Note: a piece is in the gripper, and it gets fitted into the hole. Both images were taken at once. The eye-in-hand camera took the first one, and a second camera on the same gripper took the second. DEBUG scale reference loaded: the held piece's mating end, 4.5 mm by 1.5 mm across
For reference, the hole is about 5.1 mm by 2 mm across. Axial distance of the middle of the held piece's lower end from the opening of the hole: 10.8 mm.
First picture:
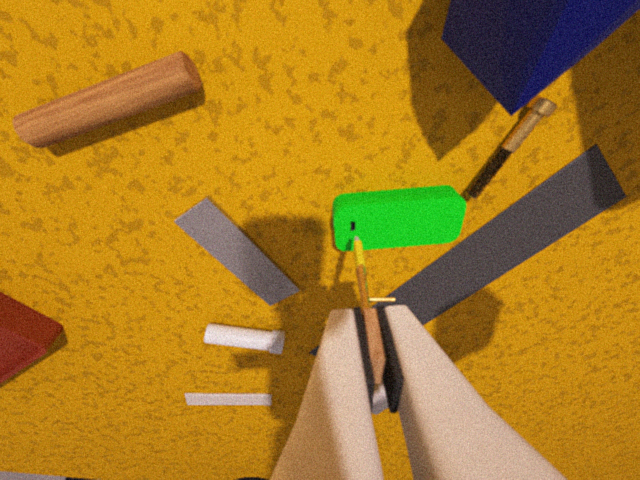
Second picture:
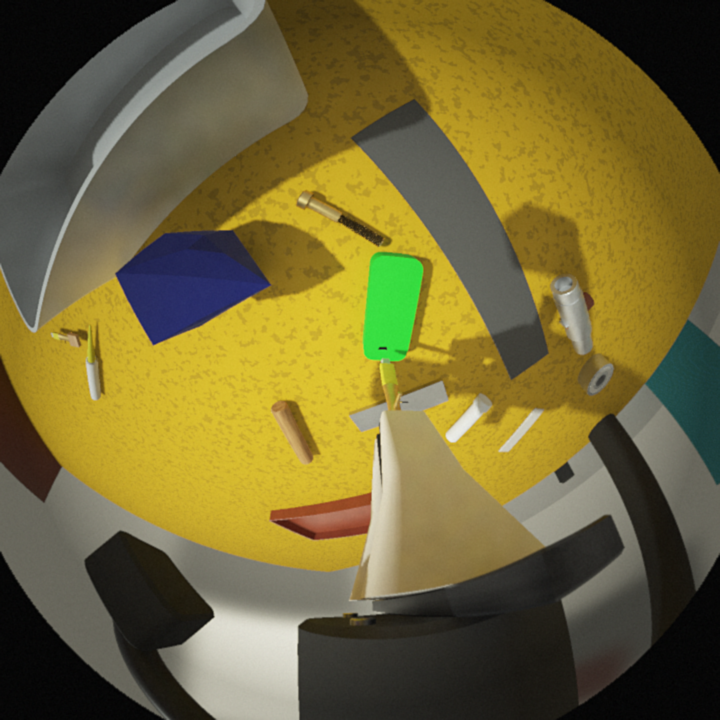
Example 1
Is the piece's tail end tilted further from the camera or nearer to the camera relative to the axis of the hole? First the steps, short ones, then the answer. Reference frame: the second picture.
If it were straight, the piece would be seen about 36° from end-on
It's seen about 39° from end-on
Its tail end leans 39 - 36 = 3° further from the camera, so its leading end points nearer to the camera
Answer: Further
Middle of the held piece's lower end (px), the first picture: (356, 240)
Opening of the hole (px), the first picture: (352, 226)
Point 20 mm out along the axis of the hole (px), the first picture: (359, 253)
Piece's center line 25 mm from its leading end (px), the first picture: (362, 281)
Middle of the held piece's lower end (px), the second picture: (385, 359)
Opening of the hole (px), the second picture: (382, 348)
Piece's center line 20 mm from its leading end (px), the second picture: (390, 386)
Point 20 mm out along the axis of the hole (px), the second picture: (387, 370)
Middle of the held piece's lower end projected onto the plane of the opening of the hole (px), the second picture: (383, 348)
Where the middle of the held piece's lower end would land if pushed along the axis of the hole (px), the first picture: (352, 226)
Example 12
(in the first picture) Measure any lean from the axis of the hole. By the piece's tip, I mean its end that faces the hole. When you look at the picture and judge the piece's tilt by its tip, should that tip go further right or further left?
The tip should go further left.
